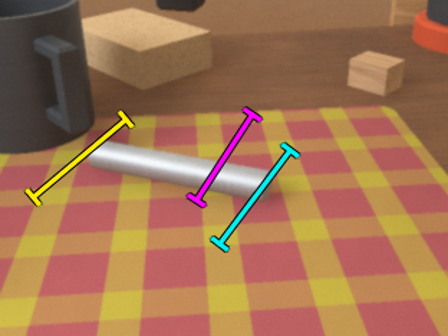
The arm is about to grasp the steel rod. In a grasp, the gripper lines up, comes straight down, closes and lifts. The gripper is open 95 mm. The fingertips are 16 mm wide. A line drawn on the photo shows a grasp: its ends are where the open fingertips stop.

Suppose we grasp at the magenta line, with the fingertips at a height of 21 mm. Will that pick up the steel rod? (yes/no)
no
